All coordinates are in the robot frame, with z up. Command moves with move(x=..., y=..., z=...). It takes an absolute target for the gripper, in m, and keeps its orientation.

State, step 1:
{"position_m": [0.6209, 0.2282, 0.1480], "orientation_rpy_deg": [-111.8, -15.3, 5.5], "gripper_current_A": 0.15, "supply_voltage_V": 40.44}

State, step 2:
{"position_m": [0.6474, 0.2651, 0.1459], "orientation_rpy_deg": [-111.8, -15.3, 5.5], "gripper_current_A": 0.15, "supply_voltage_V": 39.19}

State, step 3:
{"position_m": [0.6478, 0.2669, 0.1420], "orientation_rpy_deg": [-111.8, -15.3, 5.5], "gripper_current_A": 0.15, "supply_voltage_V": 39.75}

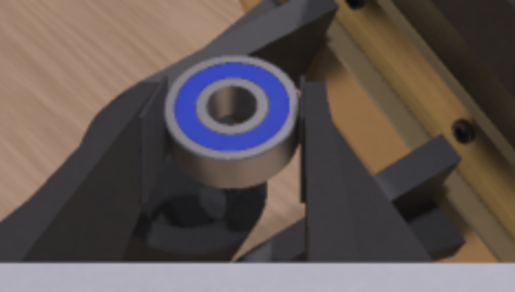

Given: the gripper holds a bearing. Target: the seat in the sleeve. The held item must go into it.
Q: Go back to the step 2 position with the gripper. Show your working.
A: Now at [0.6478, 0.2669, 0.1420]
Move by [-0.0004, -0.0018, 0.0039]
x: 0.6478 - 0.0004 = 0.6474
y: 0.2669 - 0.0018 = 0.2651
z: 0.1420 + 0.0039 = 0.1459
=> move(x=0.6474, y=0.2651, z=0.1459)

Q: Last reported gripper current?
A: 0.15 A
